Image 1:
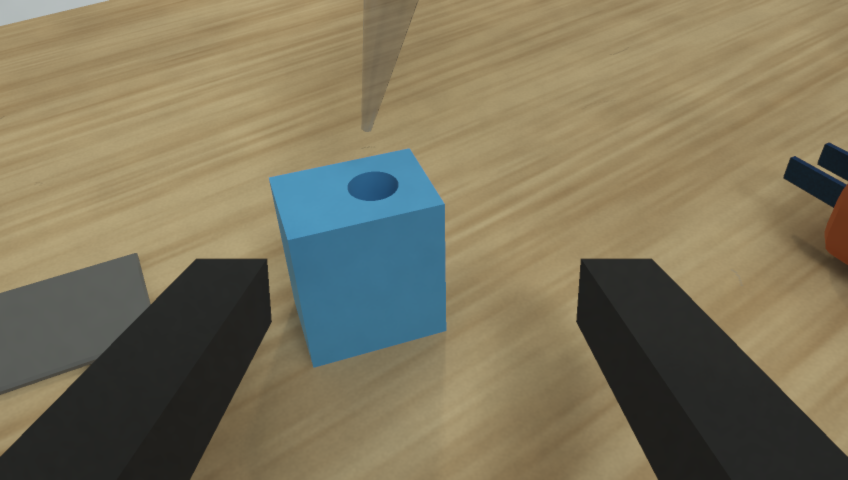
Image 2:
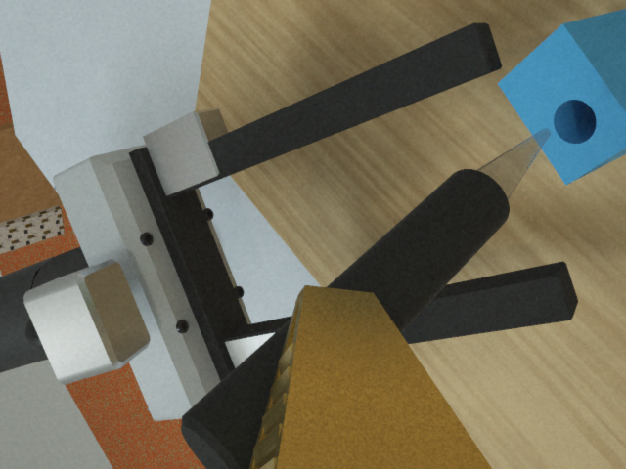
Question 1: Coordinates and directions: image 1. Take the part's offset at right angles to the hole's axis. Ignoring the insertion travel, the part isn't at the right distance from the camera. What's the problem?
It's too far from the camera.

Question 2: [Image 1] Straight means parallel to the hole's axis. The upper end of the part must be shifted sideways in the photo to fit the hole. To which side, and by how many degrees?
Left, 13.8°

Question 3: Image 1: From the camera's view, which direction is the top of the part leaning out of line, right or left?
Right
